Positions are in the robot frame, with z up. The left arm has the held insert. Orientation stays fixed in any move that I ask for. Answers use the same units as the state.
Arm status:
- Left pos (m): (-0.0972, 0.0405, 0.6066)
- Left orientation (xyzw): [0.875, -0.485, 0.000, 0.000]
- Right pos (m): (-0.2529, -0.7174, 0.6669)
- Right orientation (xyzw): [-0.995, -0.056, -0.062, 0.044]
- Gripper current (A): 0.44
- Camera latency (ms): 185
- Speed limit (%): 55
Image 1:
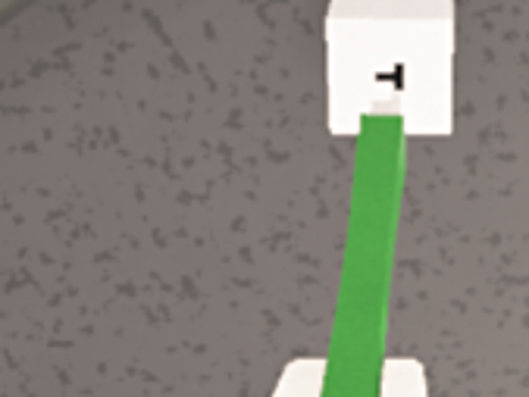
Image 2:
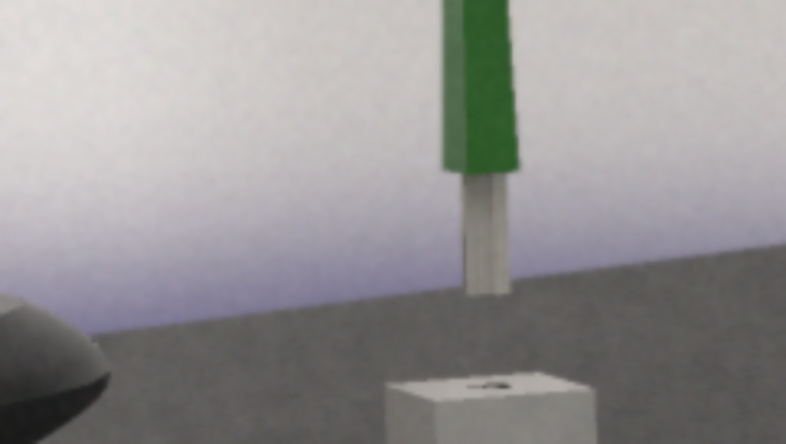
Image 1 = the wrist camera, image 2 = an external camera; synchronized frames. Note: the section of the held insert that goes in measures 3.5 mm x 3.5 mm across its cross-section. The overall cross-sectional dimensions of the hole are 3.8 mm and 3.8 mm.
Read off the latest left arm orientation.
[0.875, -0.485, 0.000, 0.000]
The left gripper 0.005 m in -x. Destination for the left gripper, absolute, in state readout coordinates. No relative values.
(-0.1022, 0.0405, 0.6066)
